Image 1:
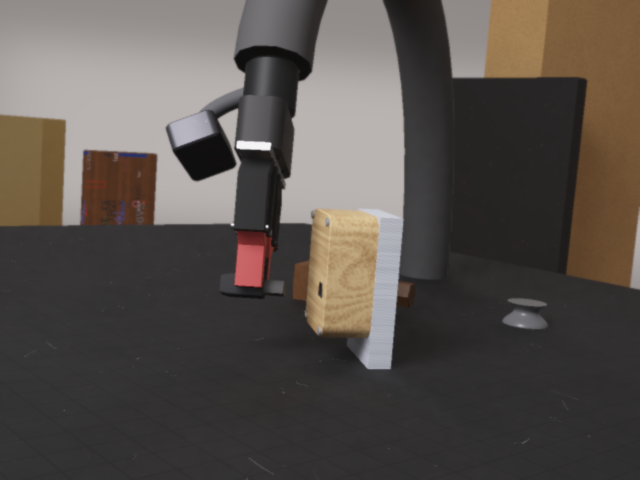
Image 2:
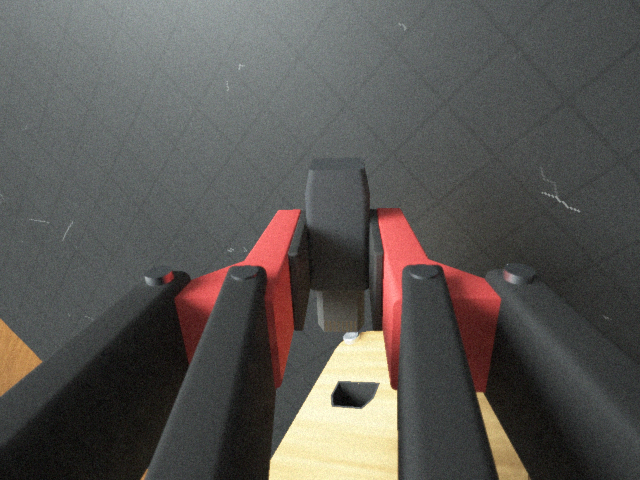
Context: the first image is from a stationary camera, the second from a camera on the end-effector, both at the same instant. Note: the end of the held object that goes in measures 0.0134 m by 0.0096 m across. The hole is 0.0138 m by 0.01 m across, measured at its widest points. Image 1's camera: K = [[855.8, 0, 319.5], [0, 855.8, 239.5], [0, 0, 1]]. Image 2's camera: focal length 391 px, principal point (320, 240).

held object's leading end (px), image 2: (341, 322)
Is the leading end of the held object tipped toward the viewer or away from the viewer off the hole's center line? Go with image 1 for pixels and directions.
toward
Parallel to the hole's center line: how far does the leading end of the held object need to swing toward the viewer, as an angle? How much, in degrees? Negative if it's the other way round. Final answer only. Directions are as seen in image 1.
-17
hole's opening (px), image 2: (352, 394)
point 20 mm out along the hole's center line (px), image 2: (333, 342)
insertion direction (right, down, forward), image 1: [0.98, 0.05, 0.21]
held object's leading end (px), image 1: (284, 288)
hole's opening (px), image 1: (320, 289)
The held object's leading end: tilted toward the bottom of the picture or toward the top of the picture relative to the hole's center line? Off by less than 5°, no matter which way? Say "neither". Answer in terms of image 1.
neither
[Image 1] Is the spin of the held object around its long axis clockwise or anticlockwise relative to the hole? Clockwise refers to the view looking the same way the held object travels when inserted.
anticlockwise
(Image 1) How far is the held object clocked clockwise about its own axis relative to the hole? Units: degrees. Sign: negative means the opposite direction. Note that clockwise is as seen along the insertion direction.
-20
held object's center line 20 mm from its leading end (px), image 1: (257, 287)
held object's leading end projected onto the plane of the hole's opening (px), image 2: (366, 392)
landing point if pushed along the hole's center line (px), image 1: (319, 289)
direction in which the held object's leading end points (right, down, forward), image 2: [0.04, 0.91, 0.40]
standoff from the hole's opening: 26 mm
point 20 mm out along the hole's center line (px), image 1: (293, 288)
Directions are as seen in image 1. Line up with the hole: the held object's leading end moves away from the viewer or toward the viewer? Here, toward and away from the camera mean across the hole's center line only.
toward
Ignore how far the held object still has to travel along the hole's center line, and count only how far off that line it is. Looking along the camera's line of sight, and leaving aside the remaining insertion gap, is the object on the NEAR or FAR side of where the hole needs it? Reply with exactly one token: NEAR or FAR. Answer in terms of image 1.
FAR
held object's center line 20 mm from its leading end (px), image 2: (339, 261)
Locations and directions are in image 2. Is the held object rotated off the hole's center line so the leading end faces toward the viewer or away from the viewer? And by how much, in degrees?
8° away
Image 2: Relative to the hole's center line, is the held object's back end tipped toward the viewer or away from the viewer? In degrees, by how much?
8° toward
